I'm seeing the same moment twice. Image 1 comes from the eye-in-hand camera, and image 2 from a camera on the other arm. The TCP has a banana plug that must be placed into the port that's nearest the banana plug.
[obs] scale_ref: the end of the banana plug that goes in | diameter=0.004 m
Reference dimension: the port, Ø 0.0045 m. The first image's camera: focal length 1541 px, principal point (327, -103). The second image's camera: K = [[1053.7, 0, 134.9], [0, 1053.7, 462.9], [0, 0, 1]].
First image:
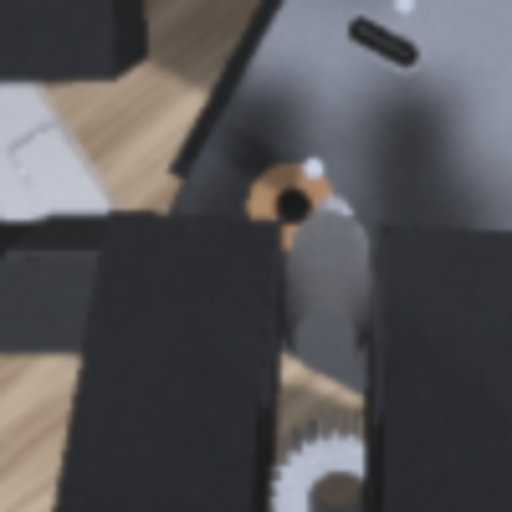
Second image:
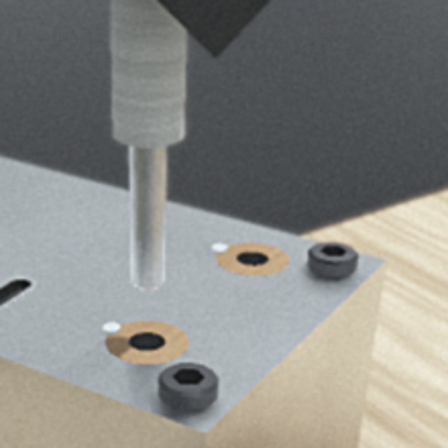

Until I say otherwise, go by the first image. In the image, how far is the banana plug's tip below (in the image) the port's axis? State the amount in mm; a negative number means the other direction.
-0.3

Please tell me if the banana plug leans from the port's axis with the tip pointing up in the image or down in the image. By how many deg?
0°

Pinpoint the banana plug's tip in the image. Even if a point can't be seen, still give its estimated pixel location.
(331, 212)

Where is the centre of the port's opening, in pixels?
(292, 206)

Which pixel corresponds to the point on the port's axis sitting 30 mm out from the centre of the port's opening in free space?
(281, 269)

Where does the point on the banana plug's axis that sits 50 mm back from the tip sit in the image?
(325, 342)

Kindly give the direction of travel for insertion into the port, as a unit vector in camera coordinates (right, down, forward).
[0.01, 0.00, 1.00]

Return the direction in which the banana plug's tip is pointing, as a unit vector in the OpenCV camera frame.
[0.01, 0.00, 1.00]

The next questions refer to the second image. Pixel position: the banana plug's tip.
(147, 285)

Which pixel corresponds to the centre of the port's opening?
(147, 341)

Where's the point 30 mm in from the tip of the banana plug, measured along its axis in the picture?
(148, 16)

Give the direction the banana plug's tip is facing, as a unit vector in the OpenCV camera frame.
[0.00, 0.79, 0.61]

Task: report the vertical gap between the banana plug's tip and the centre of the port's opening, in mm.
5.0 mm

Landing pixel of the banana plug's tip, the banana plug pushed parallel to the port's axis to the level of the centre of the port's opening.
(147, 322)

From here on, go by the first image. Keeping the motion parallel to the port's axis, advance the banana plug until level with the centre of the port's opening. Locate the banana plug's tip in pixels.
(331, 203)
